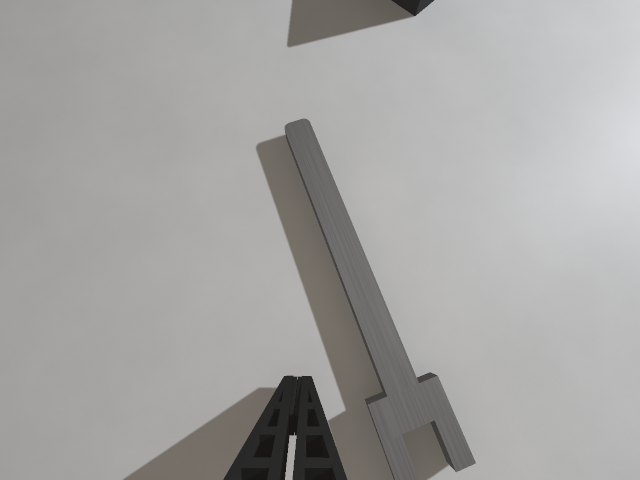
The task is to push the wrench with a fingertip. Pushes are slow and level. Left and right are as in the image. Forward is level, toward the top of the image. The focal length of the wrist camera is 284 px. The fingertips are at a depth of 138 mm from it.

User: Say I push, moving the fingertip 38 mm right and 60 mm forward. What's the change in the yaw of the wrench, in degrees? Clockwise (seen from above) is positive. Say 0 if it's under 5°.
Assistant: 0

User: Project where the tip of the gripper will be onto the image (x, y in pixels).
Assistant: (369, 263)

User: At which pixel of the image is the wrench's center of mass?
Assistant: (360, 287)
